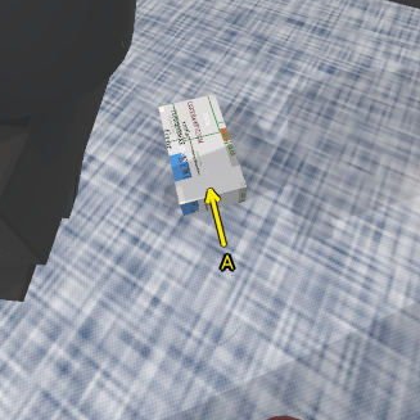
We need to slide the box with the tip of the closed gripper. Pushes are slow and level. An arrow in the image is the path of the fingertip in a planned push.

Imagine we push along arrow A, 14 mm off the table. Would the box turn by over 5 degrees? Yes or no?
No
